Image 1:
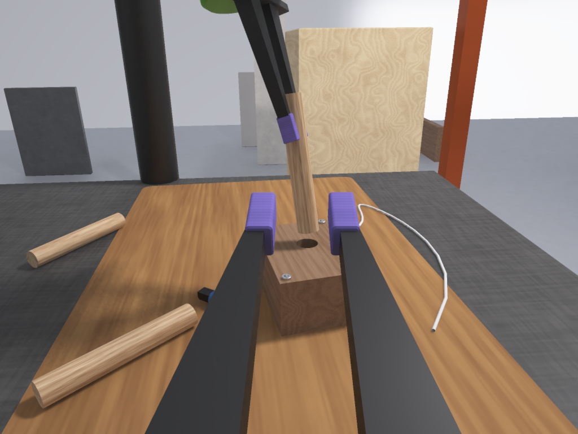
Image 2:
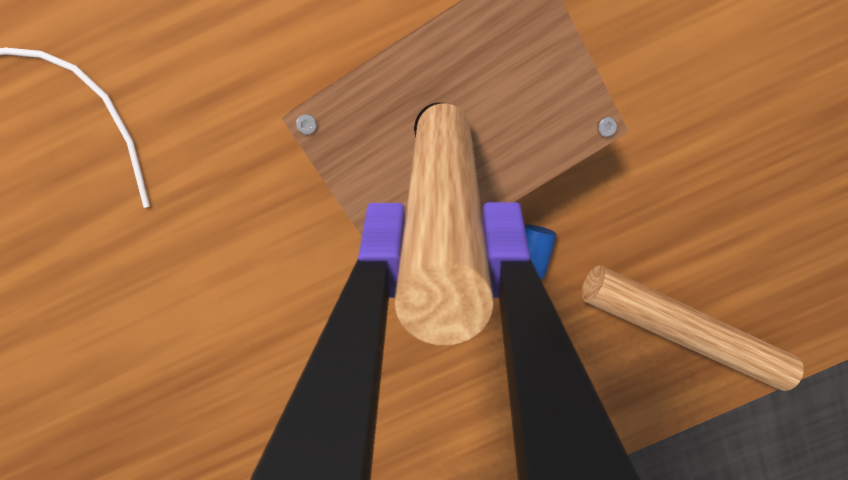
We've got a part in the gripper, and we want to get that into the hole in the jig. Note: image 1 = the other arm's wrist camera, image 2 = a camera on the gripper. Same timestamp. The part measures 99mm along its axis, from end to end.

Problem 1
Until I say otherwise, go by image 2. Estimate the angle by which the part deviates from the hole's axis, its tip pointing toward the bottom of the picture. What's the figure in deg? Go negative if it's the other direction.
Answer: -9.5

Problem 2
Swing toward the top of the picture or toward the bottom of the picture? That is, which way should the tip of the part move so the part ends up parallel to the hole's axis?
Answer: Down

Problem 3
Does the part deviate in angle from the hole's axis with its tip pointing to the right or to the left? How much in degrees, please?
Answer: Right, 6.1°

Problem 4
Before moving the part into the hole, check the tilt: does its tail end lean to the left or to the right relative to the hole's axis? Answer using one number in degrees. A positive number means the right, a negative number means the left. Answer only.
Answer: -6.1
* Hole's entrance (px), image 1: [307, 243]
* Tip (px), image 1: [308, 230]
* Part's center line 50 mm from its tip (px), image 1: [299, 163]
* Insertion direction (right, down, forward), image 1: [0.01, 0.92, 0.38]
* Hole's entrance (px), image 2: [439, 128]
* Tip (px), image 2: [443, 129]
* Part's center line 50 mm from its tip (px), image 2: [443, 192]
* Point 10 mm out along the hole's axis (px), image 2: [443, 132]
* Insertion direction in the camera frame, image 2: [-0.08, -0.28, 0.96]
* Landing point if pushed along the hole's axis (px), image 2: [439, 125]
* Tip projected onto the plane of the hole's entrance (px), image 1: [308, 243]

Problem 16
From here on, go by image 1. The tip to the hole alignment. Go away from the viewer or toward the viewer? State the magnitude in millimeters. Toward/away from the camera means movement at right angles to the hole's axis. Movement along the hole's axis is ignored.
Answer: Away, 0.2 mm
